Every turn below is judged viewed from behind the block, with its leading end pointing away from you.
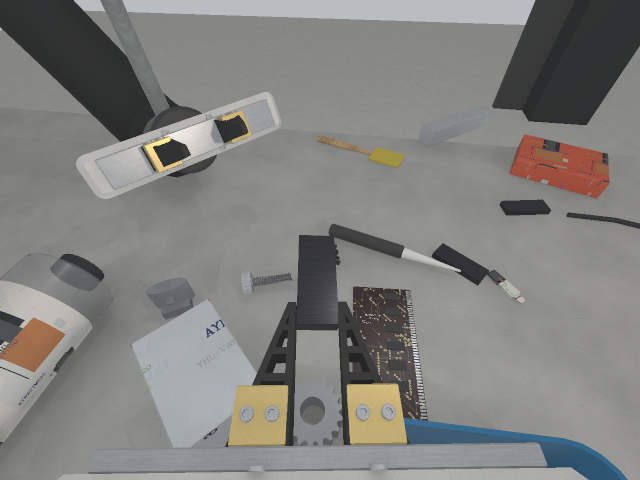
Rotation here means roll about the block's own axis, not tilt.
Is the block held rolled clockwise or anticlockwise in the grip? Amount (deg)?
Clockwise, 5°

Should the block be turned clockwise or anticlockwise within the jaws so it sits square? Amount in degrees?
Anticlockwise, 5°
